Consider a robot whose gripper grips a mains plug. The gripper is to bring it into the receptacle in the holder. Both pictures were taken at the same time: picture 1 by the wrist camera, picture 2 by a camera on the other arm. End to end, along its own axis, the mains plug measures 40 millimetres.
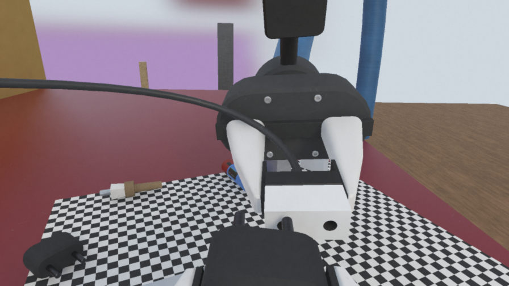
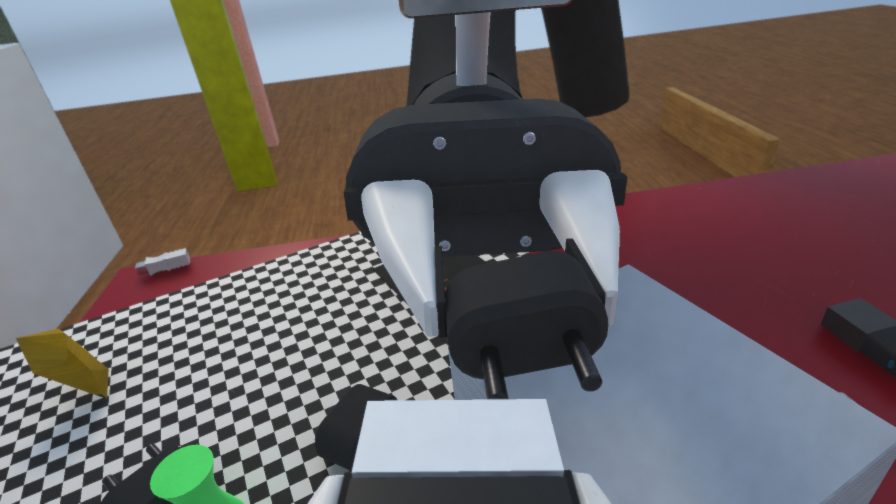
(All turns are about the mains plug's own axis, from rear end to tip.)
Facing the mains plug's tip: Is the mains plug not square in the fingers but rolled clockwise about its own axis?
No
